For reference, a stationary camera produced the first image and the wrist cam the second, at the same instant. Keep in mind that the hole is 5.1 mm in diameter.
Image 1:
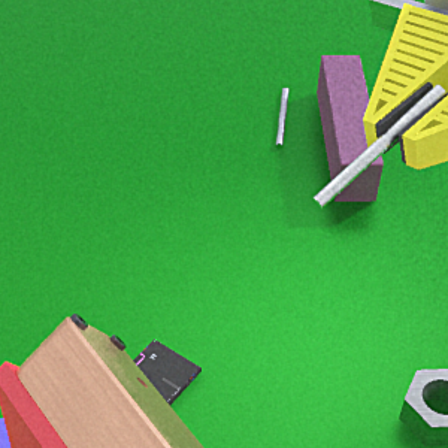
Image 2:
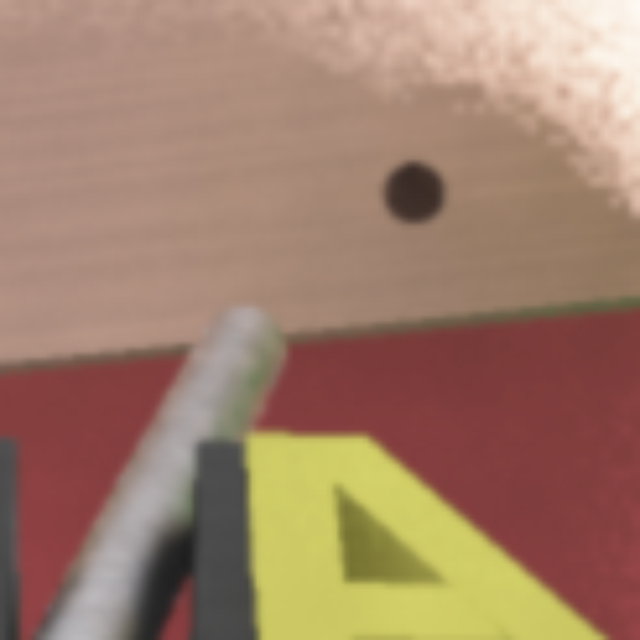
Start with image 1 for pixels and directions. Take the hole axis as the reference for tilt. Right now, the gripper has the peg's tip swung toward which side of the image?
Left
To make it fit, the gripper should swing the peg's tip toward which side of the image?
Right
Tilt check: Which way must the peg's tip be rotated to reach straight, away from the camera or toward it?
The tip must be rotated 6° away from the camera.
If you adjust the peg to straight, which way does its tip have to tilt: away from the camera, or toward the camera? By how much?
Away from the camera, 6 degrees
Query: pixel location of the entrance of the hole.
(142, 382)
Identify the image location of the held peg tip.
(318, 203)
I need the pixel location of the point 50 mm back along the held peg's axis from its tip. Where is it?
(430, 100)
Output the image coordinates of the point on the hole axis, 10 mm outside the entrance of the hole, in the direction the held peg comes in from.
(162, 361)
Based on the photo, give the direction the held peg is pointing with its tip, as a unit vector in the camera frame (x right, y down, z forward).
[-0.74, 0.68, 0.02]
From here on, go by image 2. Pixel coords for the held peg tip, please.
(243, 348)
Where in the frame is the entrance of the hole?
(414, 193)
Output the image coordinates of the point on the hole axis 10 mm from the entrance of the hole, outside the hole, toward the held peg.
(401, 206)
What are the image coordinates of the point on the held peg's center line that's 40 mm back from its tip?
(106, 619)
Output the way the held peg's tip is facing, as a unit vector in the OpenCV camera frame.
[0.19, -0.32, 0.93]
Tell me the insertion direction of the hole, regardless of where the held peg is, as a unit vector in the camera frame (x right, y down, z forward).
[0.21, -0.20, 0.96]
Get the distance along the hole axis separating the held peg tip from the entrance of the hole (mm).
84.4 mm
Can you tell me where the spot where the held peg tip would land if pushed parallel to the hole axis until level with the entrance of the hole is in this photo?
(401, 182)
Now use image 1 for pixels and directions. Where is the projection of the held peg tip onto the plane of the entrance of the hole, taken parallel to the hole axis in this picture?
(142, 383)
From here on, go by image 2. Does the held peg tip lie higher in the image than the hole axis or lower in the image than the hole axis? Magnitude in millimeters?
higher, 0.8 mm
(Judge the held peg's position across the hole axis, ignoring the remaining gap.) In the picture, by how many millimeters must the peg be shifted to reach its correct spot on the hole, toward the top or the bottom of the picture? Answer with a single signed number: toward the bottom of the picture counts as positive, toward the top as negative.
+0.8 mm
